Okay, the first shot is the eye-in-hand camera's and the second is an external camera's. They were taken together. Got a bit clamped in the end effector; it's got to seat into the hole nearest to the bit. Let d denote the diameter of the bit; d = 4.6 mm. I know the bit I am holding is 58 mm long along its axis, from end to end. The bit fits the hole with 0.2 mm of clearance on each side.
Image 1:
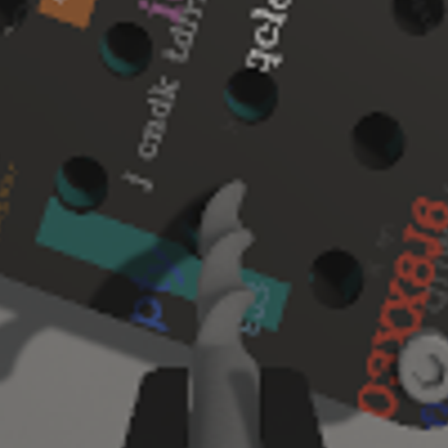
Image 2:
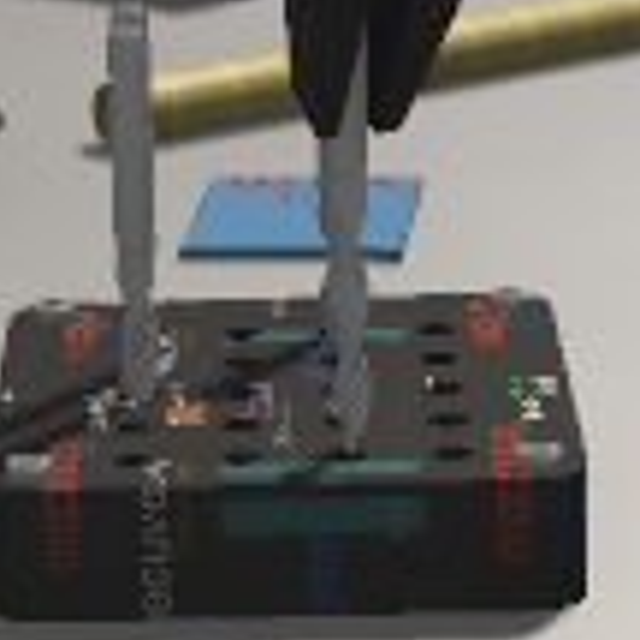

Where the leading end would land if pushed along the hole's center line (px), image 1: (226, 203)
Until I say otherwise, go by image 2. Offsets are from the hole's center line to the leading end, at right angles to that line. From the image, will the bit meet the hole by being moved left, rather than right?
Yes
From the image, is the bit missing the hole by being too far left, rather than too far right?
No
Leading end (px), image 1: (226, 203)
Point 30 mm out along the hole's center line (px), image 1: (202, 398)
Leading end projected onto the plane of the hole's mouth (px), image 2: (352, 448)
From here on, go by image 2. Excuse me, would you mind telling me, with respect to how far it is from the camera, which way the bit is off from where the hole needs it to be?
Too far from the camera
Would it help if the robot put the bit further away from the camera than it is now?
No
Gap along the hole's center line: 0.2 mm
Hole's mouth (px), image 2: (346, 456)
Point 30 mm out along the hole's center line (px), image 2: (341, 196)
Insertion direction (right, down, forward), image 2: [0.02, 0.94, 0.35]
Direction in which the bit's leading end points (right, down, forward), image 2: [0.02, 0.93, 0.36]
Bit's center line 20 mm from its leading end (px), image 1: (225, 300)
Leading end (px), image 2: (352, 446)
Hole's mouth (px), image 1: (208, 231)
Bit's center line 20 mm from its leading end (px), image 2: (349, 276)
